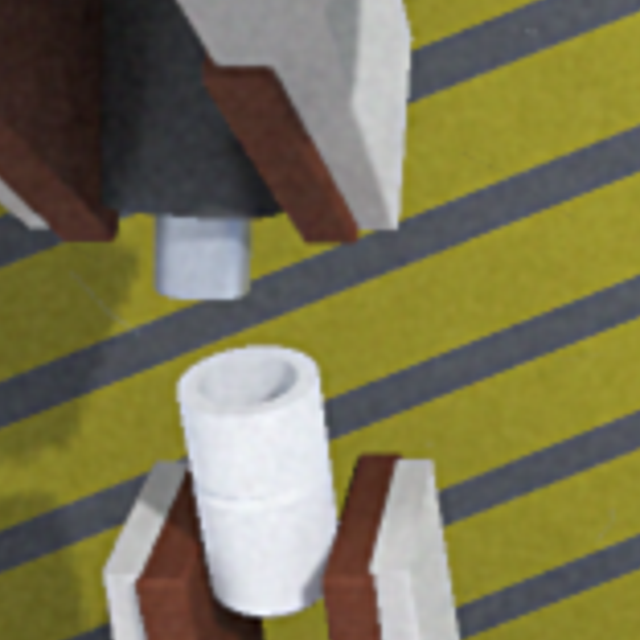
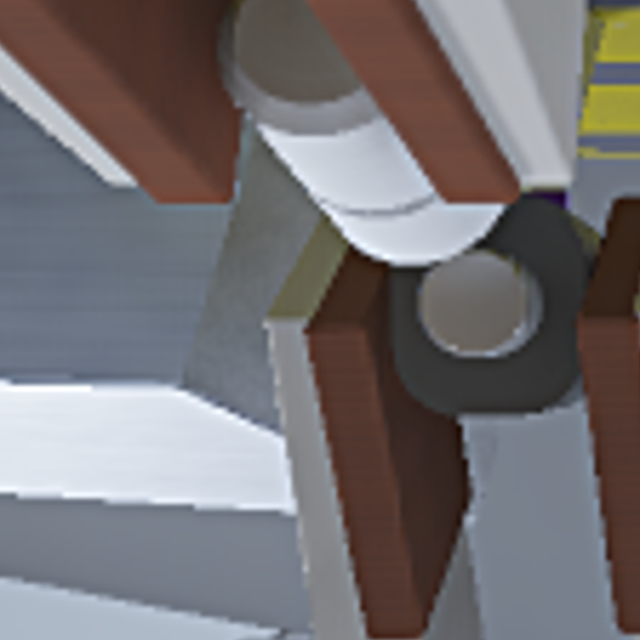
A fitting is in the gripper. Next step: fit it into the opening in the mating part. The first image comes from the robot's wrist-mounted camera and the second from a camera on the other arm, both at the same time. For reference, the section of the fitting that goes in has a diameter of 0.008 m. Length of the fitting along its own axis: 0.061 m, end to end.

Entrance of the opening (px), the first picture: [248, 380]
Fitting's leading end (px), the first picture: [202, 291]
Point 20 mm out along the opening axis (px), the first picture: [218, 184]
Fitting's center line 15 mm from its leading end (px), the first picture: [205, 118]
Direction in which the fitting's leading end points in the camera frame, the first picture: [-0.08, 0.98, 0.20]
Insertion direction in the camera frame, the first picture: [-0.01, 0.87, 0.49]
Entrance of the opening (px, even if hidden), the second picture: [419, 178]
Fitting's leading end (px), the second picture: [473, 302]
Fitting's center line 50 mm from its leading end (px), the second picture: [556, 313]
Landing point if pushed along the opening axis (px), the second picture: [432, 246]
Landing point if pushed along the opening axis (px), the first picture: [221, 409]

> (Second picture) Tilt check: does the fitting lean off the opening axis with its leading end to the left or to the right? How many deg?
Right, 5°

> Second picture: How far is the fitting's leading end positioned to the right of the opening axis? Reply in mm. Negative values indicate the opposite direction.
1

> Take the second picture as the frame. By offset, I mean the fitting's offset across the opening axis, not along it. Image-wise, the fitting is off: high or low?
Low

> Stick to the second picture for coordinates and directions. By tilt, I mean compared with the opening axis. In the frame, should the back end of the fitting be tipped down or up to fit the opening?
down

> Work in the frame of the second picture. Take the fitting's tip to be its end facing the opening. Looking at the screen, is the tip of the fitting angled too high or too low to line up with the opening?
Too low

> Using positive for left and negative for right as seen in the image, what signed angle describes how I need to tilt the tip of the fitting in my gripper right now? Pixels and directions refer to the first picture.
-10°

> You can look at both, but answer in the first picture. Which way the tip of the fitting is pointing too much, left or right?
It points too much to the left.
